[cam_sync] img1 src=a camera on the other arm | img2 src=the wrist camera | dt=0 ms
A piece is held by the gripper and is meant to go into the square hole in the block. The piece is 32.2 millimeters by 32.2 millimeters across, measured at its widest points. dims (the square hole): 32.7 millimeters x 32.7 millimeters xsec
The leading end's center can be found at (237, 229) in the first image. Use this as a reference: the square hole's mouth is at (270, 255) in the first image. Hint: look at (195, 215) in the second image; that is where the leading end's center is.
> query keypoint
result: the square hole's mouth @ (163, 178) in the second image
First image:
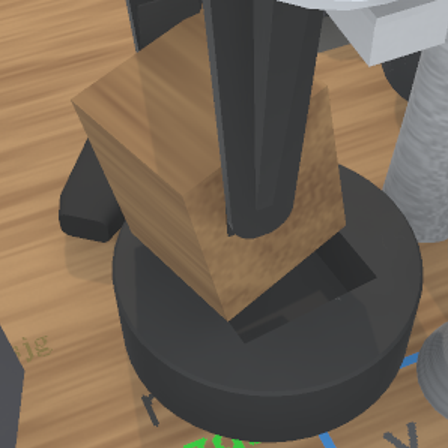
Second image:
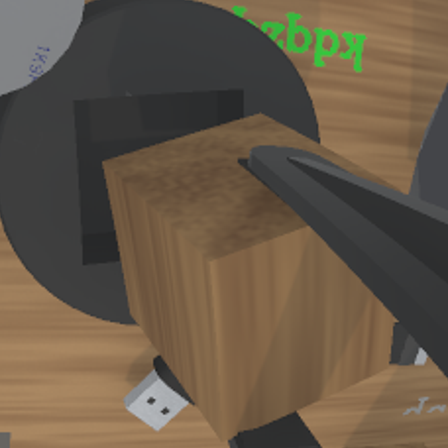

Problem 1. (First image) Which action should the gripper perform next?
Tilt the piece's rear end 10 degrees right and 2 degrees away from the camera, pivoting on its leading end. Roll it 9 degrees clockwise, as seen from its rear end. Shift the piece 7 mm right and 2 mm toward the camera. Then slide it straight in.

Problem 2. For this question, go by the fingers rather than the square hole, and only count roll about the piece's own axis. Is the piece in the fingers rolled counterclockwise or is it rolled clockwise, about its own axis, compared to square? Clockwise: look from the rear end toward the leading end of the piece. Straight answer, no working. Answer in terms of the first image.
counterclockwise
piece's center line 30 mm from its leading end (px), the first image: (207, 129)
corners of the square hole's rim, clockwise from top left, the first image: (166, 234), (294, 177), (377, 277), (244, 344)
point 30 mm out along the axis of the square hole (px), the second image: (213, 239)
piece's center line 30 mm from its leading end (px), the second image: (281, 292)
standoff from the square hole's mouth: 6 mm
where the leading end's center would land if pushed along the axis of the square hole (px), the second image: (187, 205)
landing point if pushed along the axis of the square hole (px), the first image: (237, 246)
